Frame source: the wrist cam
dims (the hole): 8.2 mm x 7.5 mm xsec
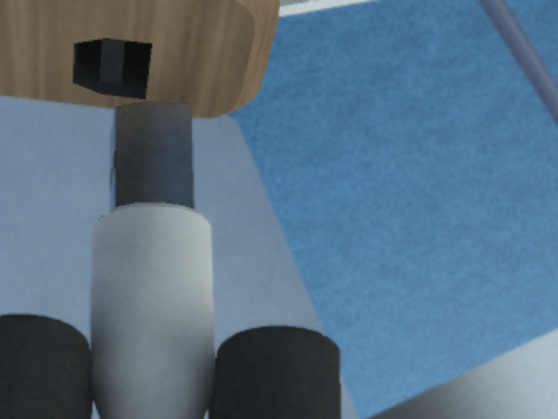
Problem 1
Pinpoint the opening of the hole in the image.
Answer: (111, 68)
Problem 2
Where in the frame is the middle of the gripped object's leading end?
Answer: (148, 122)
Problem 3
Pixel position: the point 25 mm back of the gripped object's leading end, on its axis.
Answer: (151, 357)
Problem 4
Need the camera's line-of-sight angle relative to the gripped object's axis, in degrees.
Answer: 57.9 degrees
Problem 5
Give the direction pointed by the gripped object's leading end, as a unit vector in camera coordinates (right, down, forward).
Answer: [0.00, -0.94, 0.33]
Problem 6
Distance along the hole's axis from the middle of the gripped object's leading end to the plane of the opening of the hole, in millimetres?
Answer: 3 mm
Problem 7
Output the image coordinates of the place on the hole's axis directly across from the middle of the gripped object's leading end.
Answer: (107, 94)
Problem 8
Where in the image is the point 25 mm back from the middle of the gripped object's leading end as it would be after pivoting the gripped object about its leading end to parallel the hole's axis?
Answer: (122, 343)
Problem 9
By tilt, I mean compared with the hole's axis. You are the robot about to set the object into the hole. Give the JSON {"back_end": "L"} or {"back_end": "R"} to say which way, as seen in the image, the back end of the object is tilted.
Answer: {"back_end": "R"}
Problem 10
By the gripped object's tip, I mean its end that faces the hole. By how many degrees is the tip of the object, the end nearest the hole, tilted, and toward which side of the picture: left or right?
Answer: 6.7° to the left
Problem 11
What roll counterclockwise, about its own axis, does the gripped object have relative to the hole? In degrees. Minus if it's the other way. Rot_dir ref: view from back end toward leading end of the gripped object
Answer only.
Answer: -2.7
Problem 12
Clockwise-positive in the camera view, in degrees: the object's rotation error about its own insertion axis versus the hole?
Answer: 2.7°
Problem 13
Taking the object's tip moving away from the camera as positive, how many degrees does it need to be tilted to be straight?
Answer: 5.9°
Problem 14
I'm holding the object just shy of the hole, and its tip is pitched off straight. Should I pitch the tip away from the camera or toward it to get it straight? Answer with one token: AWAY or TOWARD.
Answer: AWAY
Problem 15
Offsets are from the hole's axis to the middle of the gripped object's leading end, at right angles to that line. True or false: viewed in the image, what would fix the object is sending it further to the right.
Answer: False
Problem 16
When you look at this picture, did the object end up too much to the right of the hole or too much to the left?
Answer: right
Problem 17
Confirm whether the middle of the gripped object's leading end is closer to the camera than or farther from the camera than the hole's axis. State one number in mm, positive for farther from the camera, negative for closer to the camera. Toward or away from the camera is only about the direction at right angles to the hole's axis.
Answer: +3
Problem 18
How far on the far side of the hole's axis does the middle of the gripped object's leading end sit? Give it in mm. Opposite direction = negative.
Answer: +3
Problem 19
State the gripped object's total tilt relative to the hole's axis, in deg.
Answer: 8.9 degrees
